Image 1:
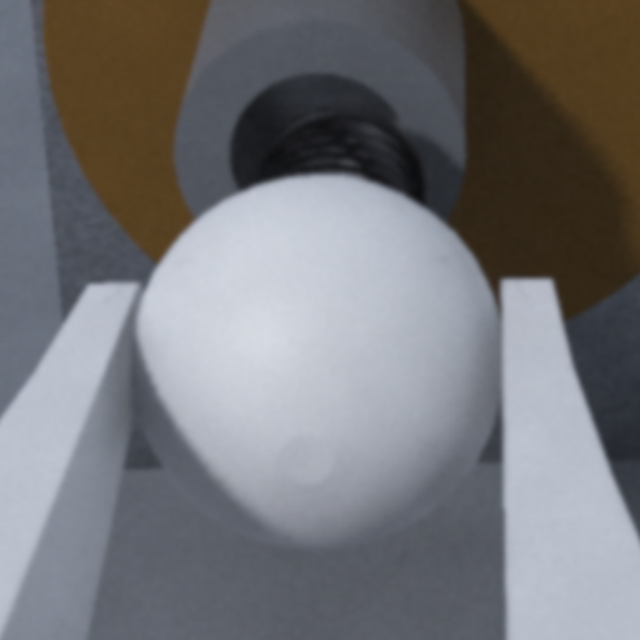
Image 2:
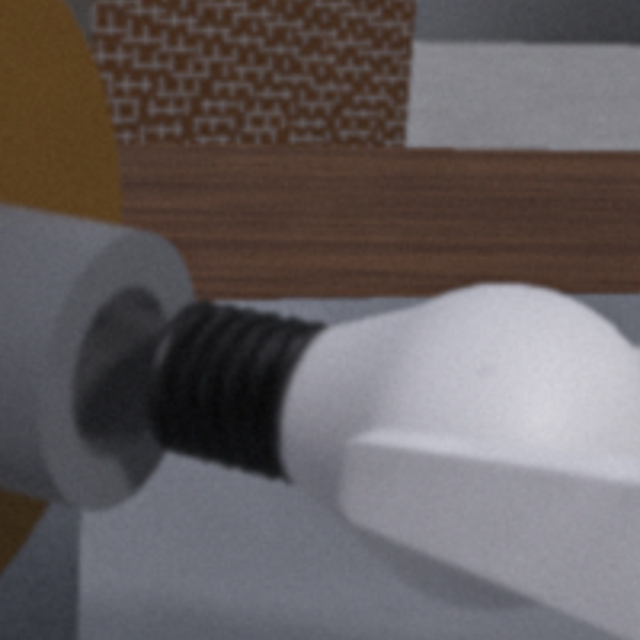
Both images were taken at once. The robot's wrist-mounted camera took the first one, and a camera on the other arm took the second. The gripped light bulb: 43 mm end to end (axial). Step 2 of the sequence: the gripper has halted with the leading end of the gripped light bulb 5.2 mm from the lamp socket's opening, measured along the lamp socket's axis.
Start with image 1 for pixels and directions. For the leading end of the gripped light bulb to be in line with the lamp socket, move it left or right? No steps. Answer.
left
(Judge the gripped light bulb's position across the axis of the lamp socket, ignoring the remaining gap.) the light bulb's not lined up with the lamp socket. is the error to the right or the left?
to the right
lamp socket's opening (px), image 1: (320, 156)
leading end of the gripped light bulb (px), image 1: (342, 179)
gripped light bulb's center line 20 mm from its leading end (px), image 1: (328, 293)
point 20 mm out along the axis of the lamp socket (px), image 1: (306, 263)
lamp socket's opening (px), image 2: (121, 373)
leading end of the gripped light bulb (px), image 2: (185, 375)
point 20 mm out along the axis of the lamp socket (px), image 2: (320, 418)
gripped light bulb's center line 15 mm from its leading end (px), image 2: (335, 411)
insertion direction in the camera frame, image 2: [-0.80, -0.27, 0.53]
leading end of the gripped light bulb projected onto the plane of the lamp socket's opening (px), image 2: (135, 364)
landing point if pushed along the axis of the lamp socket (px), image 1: (345, 153)
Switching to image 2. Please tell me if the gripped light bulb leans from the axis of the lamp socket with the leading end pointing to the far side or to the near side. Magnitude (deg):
1° to the far side
